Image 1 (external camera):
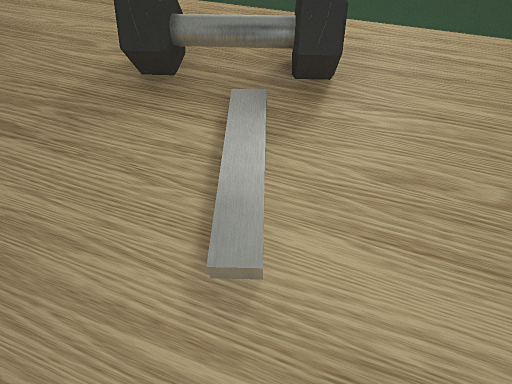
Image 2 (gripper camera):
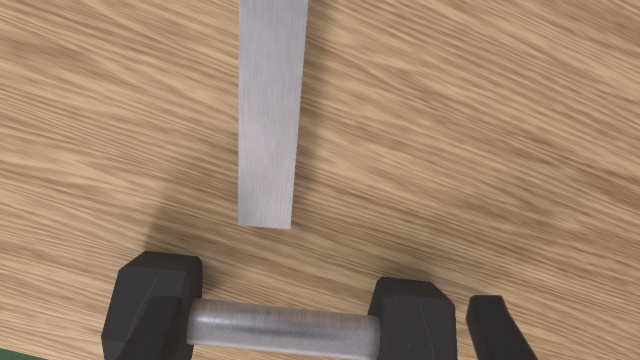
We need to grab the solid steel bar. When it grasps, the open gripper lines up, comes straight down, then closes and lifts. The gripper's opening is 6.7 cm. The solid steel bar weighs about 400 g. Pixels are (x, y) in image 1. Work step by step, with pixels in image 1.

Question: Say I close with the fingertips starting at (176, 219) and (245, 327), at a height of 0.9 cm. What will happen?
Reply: Way in: clear.
The fingers overlap it by 0.5 cm from their tips.
They meet a corner or a slope.
That's too steep for friction to hold.
Answer: It slips out as the fingers close.
